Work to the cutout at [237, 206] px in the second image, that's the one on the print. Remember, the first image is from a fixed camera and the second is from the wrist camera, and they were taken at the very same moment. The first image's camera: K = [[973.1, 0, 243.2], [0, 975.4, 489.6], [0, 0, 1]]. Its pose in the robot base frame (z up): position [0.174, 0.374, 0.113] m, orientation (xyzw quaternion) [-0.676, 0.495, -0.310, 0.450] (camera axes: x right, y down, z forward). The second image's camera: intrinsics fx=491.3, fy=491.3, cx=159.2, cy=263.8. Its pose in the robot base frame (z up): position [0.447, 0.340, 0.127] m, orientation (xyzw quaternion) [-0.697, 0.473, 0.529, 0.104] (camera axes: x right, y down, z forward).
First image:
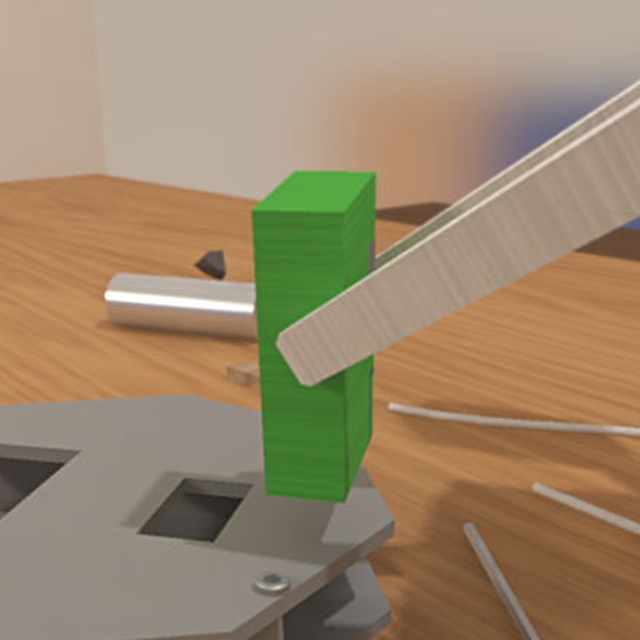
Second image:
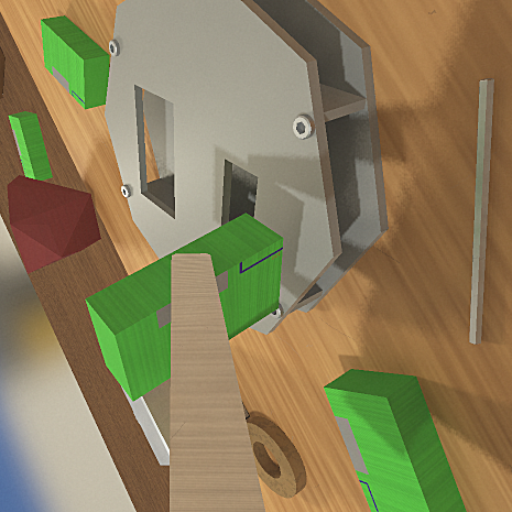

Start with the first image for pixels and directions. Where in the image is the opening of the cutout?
(198, 507)
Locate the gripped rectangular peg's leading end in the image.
(321, 463)
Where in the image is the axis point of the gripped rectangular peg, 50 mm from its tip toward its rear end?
(317, 213)
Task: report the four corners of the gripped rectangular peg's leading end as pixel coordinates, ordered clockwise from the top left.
(301, 428), (372, 434), (344, 503), (265, 494)
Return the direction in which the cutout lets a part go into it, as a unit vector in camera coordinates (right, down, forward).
[0.03, 0.91, 0.40]
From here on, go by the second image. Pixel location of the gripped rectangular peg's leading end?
(262, 262)
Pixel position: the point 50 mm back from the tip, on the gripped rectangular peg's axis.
(123, 344)
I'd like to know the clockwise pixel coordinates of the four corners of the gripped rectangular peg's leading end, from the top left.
(245, 212), (283, 237), (278, 308), (245, 282)
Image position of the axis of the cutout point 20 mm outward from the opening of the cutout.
(191, 225)
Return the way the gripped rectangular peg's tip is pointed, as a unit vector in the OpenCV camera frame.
[0.83, -0.45, 0.35]
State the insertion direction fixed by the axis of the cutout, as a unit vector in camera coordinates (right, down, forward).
[0.84, -0.36, 0.42]
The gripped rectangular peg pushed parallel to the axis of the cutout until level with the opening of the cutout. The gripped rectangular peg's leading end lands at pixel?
(294, 247)
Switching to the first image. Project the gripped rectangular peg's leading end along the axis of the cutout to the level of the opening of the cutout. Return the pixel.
(321, 523)
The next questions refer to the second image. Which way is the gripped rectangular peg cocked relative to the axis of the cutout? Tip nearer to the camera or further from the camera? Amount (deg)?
nearer, 4 degrees
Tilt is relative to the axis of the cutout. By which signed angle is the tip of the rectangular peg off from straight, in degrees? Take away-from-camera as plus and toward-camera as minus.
-4°
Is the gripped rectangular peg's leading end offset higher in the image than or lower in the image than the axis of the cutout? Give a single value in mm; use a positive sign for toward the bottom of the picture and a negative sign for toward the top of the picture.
20
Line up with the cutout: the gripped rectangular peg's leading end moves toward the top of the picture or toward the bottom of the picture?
up
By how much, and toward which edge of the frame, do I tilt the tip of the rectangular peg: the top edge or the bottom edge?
5° toward the bottom edge
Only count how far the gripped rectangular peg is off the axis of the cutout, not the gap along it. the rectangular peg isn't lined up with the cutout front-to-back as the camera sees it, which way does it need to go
back, away from the camera
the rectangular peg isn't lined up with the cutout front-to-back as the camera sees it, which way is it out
forward, toward the camera
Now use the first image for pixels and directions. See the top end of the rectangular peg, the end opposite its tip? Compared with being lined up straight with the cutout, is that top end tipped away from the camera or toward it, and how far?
Toward the camera, 6 degrees.
